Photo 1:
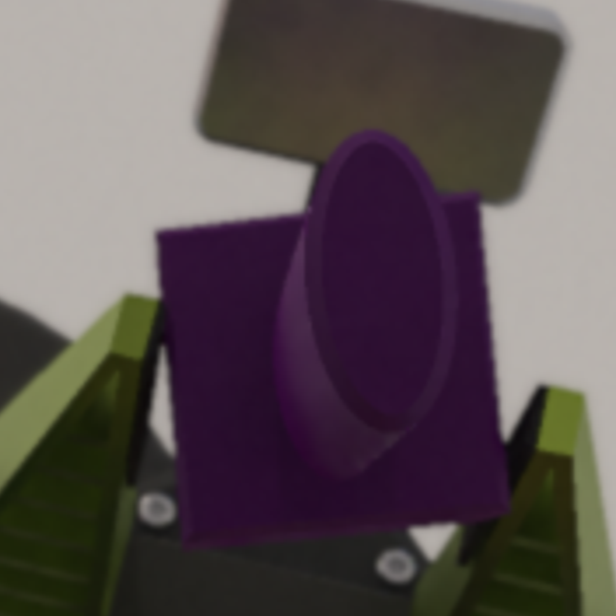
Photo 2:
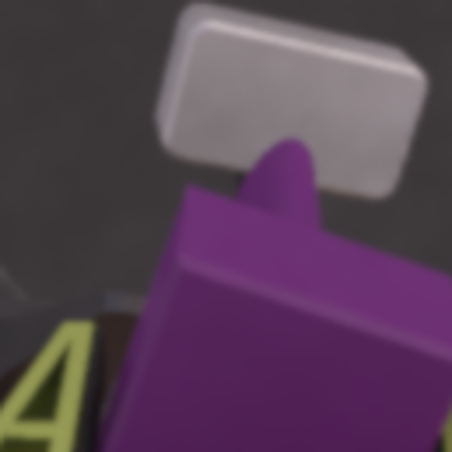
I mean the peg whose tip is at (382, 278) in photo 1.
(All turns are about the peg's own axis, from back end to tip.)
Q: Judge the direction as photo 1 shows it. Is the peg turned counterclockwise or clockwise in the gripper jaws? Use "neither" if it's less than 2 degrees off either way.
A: counterclockwise
